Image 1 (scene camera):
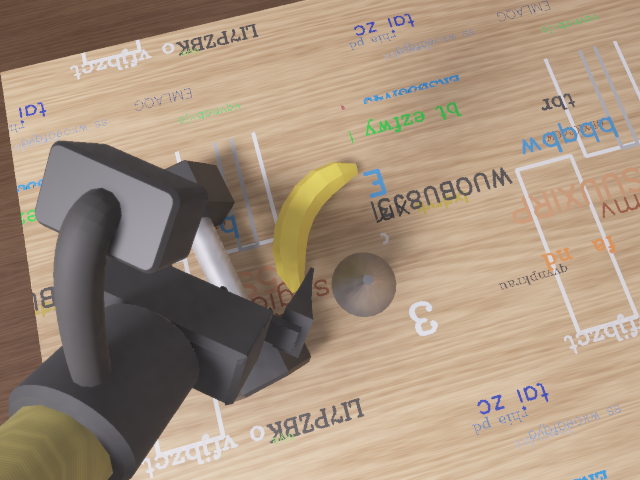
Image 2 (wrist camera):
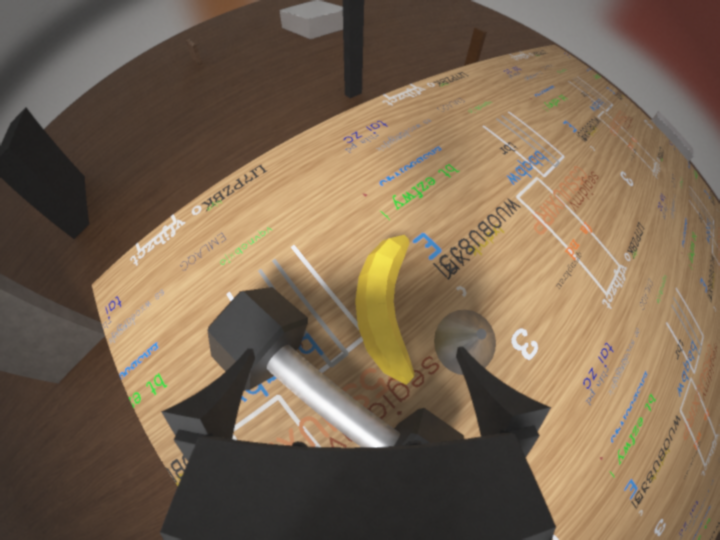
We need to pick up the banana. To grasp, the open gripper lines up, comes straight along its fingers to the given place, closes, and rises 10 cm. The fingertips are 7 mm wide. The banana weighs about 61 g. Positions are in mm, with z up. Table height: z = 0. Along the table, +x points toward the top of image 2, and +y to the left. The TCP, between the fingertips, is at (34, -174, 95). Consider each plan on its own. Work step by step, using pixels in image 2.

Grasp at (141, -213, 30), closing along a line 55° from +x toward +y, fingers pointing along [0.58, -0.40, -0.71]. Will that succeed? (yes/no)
Open fingertips: (351, 204) and (456, 266)
Their height above the table: 30 mm
Way in: clear.
Between the pads: nothing. They close 8 mm to the side of it.
Answer: no

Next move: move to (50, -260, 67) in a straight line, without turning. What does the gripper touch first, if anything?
Path of the gripper's tip: (355, 355) to (489, 330)
Height above the table: 95 mm to 67 mm
Nothing is in the way.
Answer: Nothing
